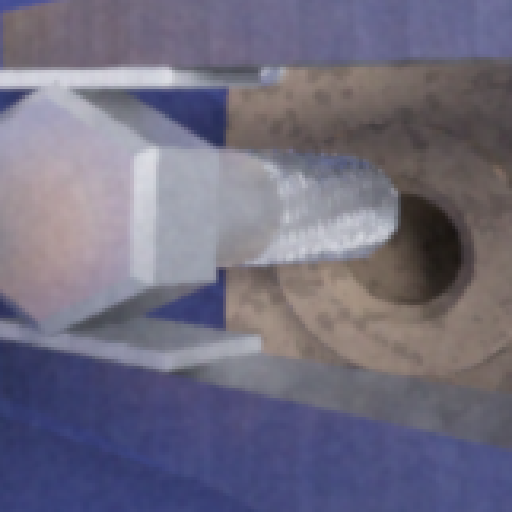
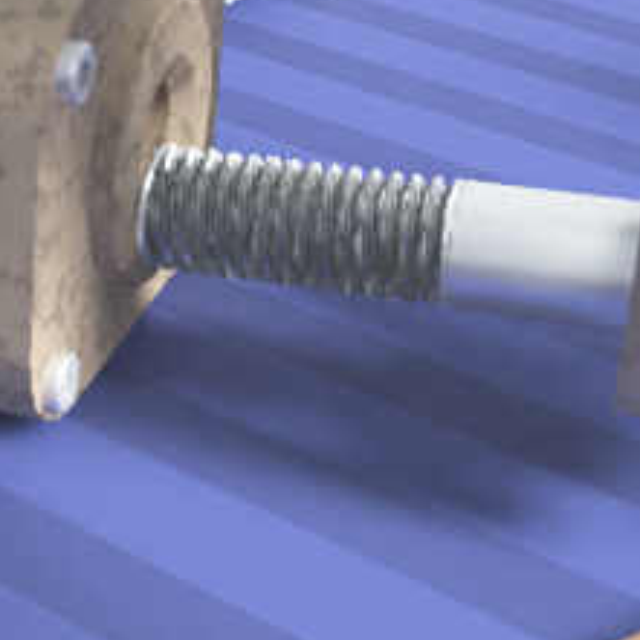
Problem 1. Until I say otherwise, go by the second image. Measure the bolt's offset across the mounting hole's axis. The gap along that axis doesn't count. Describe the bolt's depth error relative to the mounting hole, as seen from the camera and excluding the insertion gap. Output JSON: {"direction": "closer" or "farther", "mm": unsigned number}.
{"direction": "closer", "mm": 2}

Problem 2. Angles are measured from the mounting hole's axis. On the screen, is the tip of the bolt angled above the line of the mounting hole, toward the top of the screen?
No

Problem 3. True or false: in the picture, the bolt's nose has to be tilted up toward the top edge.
True

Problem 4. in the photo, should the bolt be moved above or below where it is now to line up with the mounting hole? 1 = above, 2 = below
1

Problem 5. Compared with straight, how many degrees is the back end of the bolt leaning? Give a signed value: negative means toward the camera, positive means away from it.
-4.1°

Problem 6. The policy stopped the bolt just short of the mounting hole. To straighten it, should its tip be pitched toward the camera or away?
Its tip should be pitched toward the camera.

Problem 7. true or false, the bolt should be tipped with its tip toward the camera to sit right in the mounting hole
true
